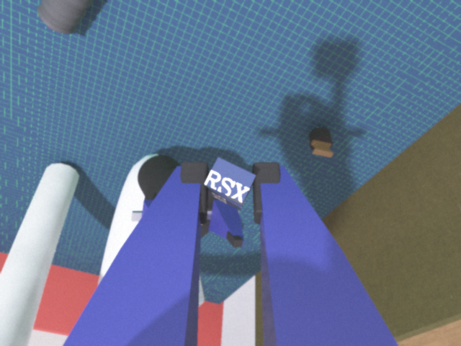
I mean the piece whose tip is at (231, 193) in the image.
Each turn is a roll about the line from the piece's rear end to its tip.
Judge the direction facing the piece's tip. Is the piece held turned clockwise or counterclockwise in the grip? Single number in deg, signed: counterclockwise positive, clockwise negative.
+26
